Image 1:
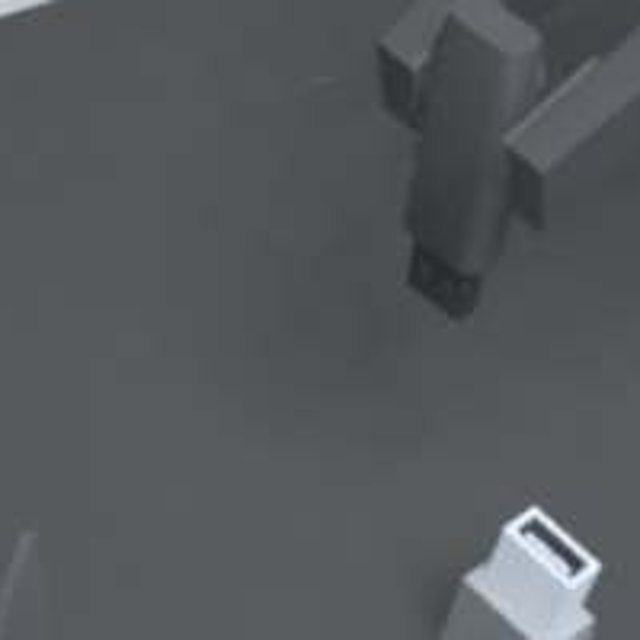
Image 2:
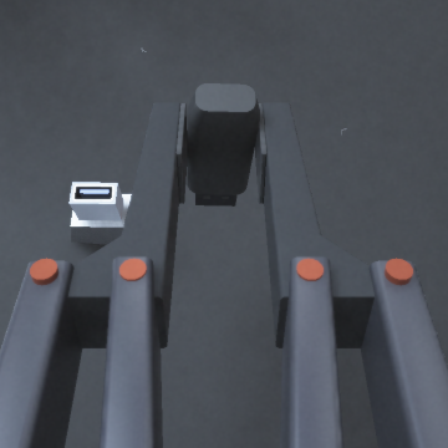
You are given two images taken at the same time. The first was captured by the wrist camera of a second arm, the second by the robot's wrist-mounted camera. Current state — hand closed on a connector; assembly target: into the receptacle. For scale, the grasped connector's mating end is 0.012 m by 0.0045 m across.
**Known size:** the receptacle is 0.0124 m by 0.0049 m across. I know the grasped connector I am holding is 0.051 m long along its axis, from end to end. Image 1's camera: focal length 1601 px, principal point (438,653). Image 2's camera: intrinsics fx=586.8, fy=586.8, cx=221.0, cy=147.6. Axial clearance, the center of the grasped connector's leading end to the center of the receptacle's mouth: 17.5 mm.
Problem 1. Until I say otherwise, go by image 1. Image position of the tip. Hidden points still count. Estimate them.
(440,297)
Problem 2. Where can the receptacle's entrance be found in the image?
(552,547)
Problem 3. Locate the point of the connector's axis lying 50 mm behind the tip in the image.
(494,32)
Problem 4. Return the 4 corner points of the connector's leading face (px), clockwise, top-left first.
(405,283), (423,272), (475,312), (457,324)
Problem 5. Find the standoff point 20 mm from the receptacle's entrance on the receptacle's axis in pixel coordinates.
(587,469)
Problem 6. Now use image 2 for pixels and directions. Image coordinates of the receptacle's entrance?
(93,193)
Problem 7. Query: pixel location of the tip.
(215,199)
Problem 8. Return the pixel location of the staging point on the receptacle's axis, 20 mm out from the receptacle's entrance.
(81,165)
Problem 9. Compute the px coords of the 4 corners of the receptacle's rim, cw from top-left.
(76,186), (113,186), (111,200), (73,199)
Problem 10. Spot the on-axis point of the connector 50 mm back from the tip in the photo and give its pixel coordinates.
(225,100)
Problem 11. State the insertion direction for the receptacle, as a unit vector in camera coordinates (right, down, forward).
[0.00, 0.48, 0.87]
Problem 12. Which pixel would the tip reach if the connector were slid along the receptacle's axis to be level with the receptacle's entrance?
(215,221)
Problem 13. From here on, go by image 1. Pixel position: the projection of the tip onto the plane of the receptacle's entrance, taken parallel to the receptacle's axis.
(418,370)
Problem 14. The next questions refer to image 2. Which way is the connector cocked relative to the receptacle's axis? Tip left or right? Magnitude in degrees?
left, 4°
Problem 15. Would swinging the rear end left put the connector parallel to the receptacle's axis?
yes
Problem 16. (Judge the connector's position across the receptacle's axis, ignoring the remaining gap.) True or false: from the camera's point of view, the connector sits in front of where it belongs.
True
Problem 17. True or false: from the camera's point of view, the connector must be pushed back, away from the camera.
True
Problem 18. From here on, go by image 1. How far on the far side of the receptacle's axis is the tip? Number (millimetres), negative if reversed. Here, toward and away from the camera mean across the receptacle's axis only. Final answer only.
27.6
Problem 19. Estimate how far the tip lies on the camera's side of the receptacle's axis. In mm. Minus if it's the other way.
-27.6
